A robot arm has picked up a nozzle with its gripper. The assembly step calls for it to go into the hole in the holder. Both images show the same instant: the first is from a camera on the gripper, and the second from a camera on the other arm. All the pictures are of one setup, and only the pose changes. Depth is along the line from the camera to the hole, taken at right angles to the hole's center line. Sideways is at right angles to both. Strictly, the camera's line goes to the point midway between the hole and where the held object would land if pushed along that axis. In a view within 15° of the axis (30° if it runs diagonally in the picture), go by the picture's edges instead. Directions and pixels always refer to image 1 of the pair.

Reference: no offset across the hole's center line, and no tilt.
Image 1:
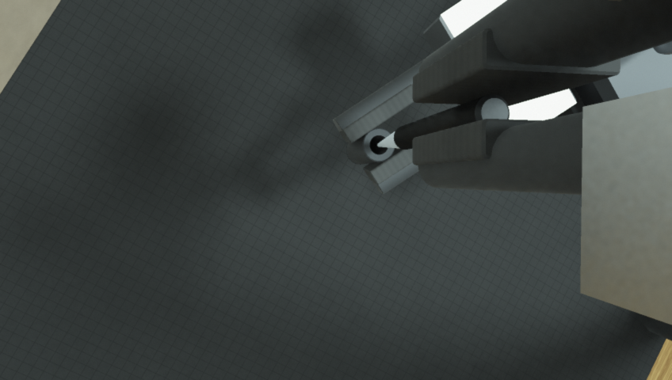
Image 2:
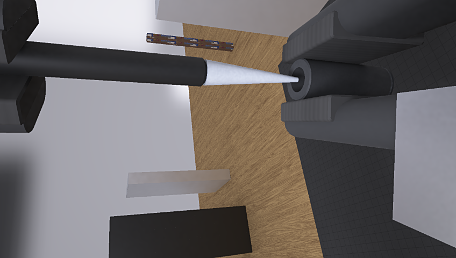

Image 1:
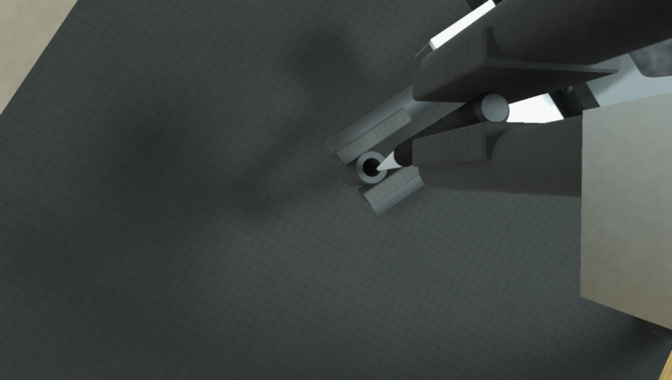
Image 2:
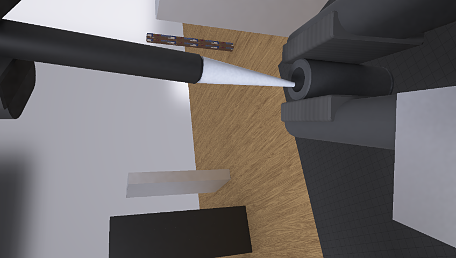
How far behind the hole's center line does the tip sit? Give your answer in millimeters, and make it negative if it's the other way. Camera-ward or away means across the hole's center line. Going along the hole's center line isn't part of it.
2.0
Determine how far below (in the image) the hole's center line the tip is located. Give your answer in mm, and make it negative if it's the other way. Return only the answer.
1.3
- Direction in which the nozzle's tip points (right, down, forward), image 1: [-0.18, 0.10, 0.98]

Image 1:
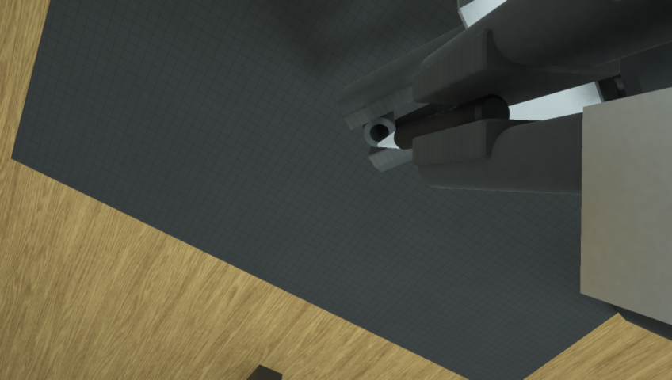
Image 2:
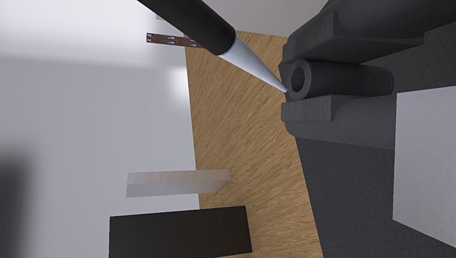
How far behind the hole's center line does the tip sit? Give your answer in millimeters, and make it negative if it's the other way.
3.9
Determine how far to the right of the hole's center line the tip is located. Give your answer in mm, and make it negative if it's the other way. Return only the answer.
-0.3
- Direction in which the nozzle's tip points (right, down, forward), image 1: [-0.18, -0.02, 0.98]

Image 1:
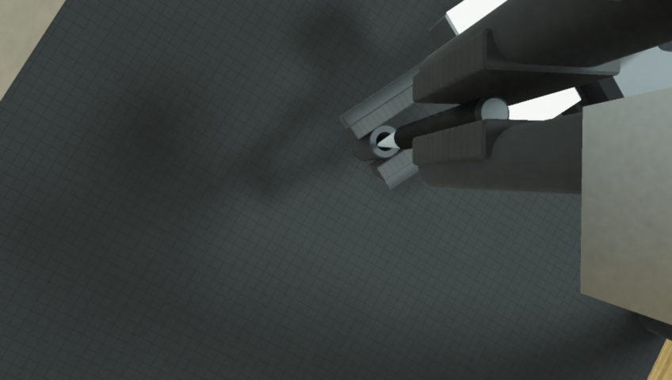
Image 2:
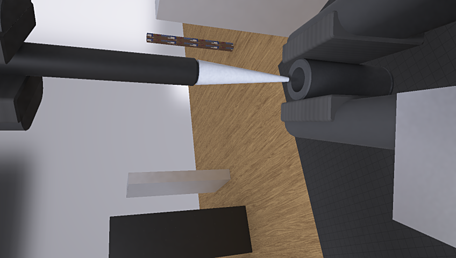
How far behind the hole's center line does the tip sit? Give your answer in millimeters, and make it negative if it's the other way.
-3.4
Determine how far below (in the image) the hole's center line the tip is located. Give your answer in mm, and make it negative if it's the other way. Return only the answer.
0.6
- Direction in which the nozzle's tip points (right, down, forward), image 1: [-0.18, -0.02, 0.98]

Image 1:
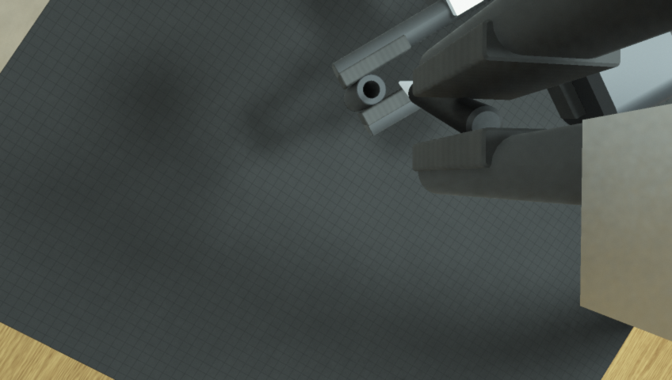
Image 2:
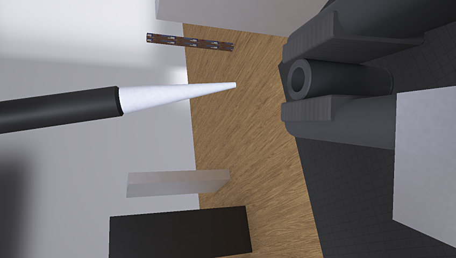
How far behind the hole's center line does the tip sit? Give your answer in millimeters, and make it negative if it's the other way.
5.3
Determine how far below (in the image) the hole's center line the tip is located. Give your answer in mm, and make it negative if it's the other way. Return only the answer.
3.6
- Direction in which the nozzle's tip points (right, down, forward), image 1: [-0.07, -0.33, 0.94]

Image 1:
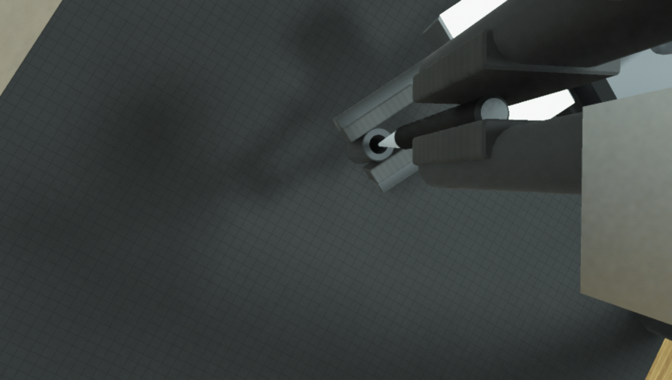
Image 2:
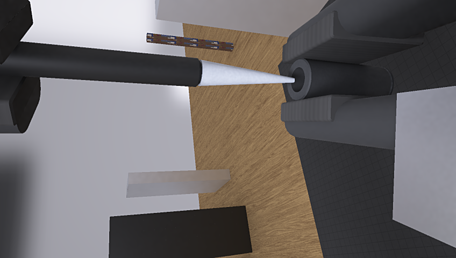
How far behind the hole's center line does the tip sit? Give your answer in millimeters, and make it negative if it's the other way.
0.1
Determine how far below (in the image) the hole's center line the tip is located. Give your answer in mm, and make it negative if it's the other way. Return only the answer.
0.2
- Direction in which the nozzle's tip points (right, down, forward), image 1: [-0.18, -0.03, 0.98]
